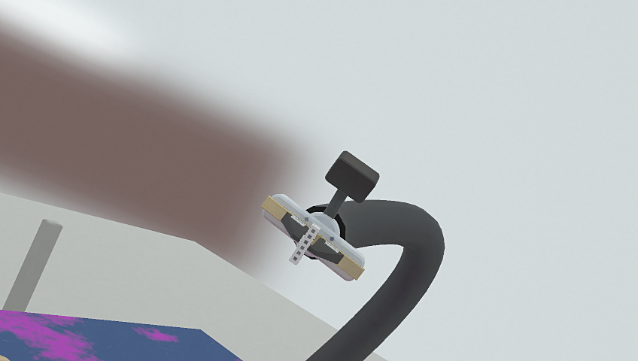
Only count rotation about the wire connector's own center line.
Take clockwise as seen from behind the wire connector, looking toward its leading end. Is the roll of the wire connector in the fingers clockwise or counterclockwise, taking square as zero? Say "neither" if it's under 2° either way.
Clockwise
